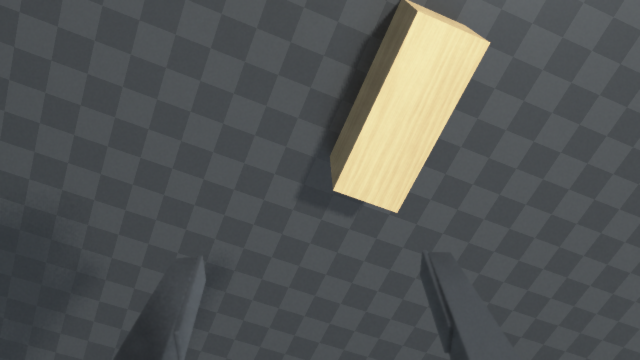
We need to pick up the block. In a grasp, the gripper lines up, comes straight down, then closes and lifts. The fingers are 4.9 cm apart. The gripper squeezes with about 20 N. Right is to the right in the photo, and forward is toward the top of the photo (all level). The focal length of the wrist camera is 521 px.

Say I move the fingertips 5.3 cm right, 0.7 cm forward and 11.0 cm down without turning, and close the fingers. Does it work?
No.

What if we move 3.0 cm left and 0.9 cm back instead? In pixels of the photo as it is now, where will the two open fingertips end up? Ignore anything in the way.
[79, 302] and [289, 297]
